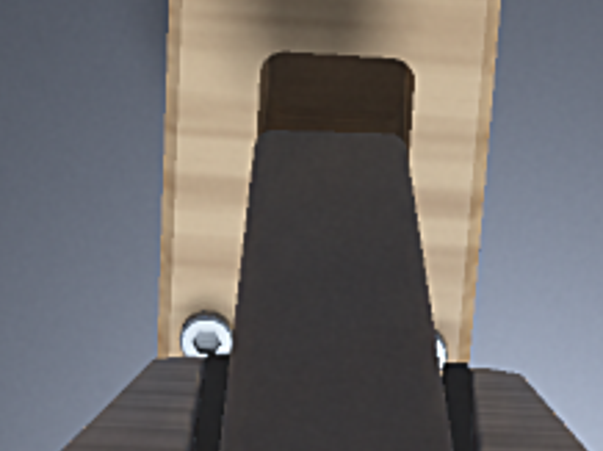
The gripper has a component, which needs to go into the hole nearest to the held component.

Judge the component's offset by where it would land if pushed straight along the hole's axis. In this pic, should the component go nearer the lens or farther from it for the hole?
Nearer
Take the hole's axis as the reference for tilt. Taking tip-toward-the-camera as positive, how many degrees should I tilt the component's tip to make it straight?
3.3 degrees
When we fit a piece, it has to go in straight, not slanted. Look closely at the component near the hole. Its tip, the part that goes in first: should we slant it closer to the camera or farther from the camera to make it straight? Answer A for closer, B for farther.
A
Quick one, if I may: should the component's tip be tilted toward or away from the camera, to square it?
Toward
